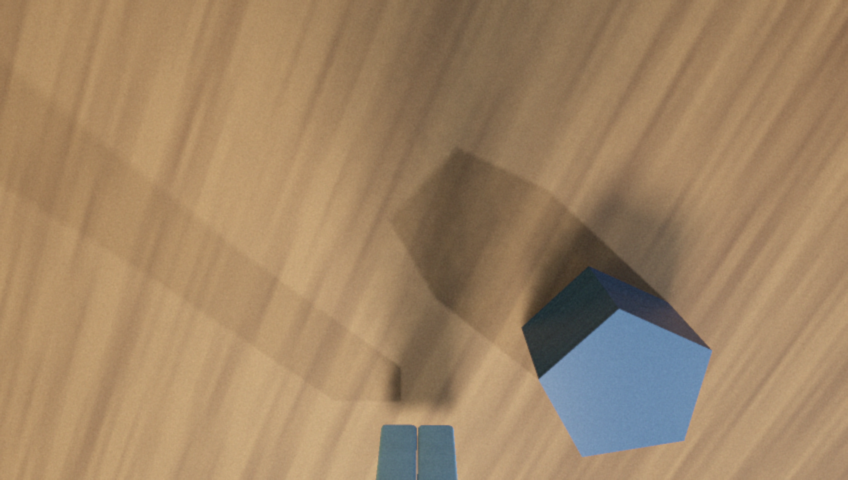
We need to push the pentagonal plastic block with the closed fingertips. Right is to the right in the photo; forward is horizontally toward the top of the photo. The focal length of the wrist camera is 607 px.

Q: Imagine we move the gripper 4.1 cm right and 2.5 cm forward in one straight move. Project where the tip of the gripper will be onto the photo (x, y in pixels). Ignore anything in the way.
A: (591, 352)

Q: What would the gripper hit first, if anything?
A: The pentagonal plastic block
